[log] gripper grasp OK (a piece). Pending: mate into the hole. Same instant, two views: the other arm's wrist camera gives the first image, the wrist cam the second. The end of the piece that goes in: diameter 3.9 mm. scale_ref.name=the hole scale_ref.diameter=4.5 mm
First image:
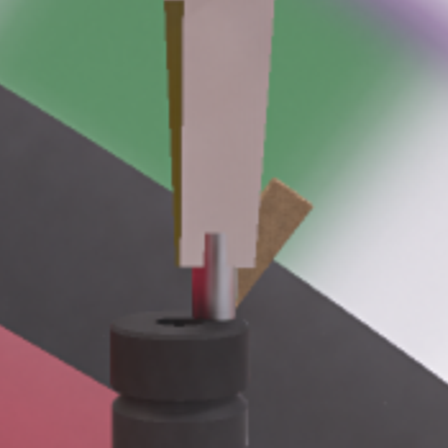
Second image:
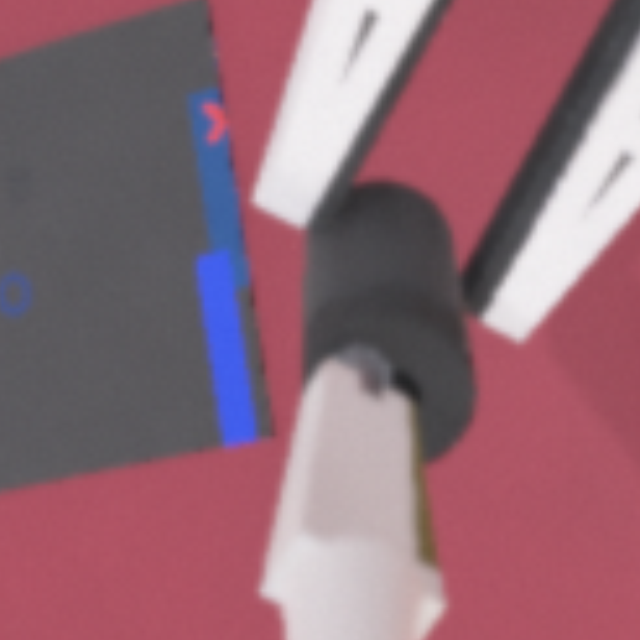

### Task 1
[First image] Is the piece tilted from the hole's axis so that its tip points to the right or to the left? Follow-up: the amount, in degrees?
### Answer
left, 1 deg

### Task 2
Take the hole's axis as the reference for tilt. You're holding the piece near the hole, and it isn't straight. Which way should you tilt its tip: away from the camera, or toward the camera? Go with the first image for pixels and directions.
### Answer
away

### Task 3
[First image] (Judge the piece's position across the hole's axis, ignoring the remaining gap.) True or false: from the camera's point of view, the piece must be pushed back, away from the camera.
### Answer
True

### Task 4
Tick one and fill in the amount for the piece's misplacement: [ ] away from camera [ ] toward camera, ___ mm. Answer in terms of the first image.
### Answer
Toward camera, 0.9 mm
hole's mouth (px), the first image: (179, 321)
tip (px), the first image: (213, 317)
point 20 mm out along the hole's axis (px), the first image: (179, 99)
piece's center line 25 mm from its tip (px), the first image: (218, 37)
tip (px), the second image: (359, 370)
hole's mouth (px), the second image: (389, 396)
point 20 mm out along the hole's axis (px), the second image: (398, 523)
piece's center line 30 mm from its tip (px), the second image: (353, 582)
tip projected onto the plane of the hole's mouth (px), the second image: (359, 367)
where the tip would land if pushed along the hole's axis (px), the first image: (213, 323)

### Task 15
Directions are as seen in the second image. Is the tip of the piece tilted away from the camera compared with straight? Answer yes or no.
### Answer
no

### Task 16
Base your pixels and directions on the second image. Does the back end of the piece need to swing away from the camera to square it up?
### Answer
No

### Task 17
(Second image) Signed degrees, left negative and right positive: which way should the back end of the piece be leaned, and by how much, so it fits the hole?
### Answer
+2°
